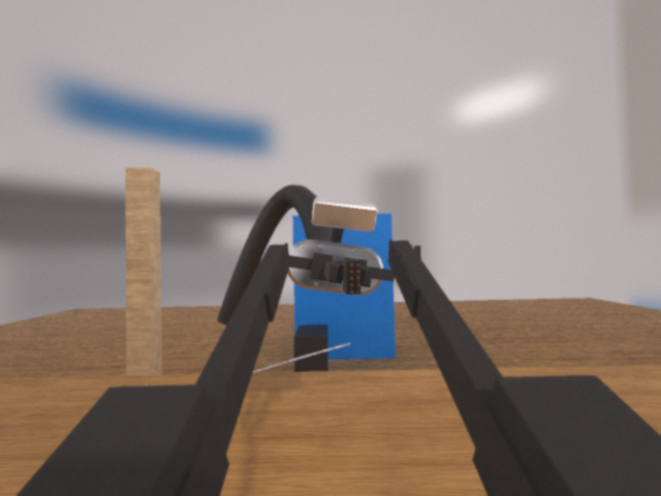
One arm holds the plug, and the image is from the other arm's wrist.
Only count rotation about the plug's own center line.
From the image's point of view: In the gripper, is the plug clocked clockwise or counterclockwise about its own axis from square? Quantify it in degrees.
counterclockwise, 9.4 degrees

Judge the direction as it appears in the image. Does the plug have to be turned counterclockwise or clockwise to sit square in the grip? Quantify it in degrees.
clockwise, 9.4 degrees

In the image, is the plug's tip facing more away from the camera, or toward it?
toward

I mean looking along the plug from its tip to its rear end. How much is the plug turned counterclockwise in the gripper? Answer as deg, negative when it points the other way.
9.4
